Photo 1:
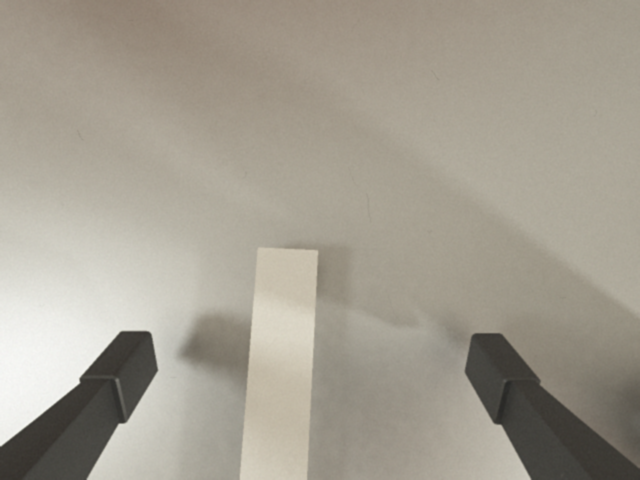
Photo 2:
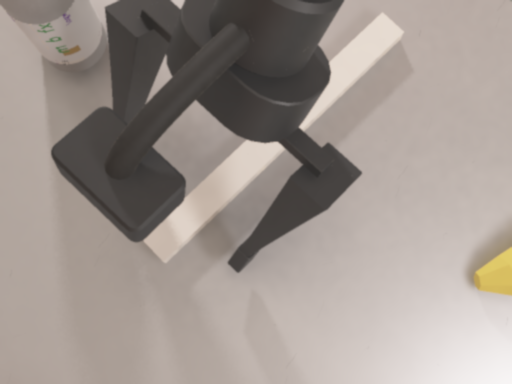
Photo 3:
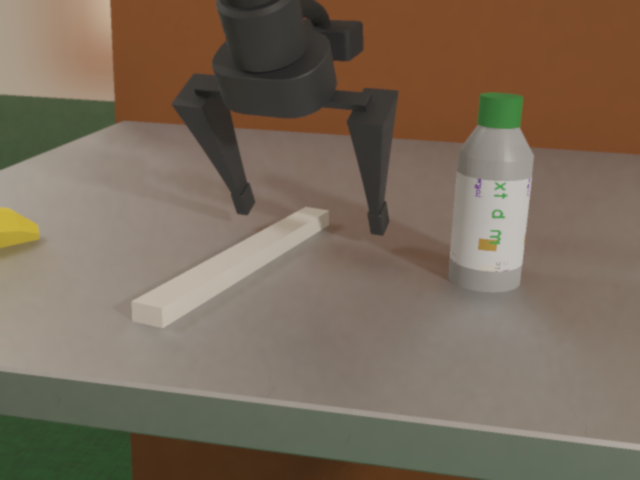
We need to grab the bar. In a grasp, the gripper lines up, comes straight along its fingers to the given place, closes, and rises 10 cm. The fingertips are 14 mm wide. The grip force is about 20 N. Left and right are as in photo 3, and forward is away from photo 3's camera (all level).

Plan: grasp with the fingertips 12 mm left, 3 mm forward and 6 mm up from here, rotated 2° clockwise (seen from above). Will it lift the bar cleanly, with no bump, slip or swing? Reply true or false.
false
